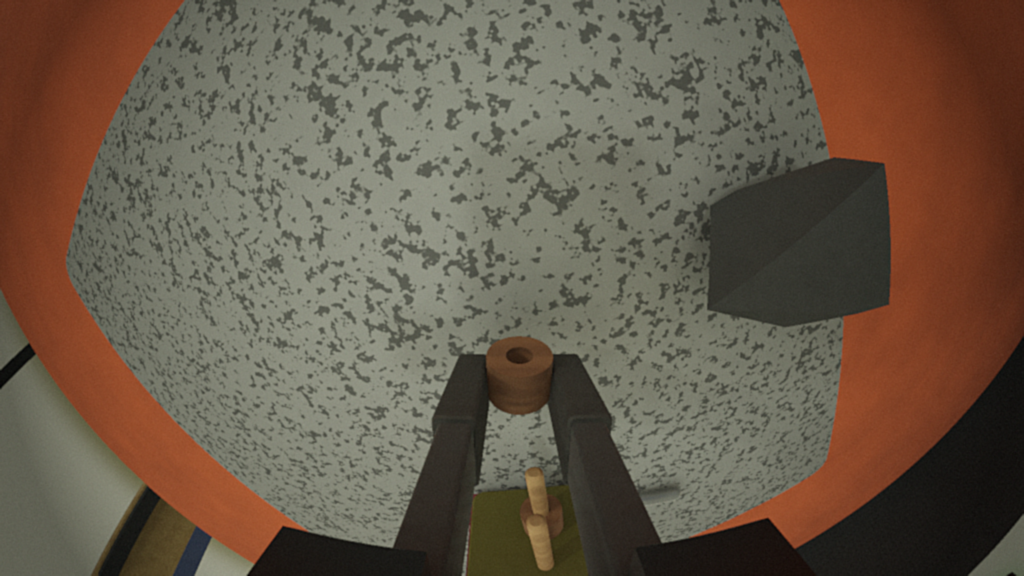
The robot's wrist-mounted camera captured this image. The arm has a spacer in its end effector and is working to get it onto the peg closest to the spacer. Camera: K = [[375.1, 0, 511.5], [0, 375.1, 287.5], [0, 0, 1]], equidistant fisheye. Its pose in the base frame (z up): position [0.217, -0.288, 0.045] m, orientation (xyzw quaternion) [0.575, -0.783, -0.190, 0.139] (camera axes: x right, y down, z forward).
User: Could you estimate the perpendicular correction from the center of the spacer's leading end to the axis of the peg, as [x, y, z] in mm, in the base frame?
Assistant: [0.0, 0.1, -0.6]
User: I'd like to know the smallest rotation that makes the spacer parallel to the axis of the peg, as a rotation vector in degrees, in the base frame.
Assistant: [0, 0, 8]
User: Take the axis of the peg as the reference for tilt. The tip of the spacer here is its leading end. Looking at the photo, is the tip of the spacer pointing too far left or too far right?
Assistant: It's pointing too far left.
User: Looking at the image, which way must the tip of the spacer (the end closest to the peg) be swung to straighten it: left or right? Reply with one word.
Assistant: right
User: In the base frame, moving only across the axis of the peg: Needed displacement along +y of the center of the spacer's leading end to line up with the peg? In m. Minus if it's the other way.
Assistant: 0.0001
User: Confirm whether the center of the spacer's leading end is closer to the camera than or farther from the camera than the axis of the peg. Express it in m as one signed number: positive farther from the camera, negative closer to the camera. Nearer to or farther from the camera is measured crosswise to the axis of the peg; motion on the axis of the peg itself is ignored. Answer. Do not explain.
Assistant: -0.0006
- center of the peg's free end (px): [533, 472]
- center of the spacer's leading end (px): [519, 393]
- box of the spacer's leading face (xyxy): [488, 373, 549, 415]
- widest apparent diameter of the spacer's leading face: 62 px
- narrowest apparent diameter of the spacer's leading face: 42 px
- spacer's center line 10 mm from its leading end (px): [519, 366]
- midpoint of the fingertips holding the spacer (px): [518, 381]
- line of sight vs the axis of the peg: 35°
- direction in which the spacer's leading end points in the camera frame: [0.00, 0.89, 0.47]
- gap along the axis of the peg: 0.0415 m
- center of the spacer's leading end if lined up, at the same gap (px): [518, 392]
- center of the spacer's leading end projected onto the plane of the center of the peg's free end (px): [533, 473]
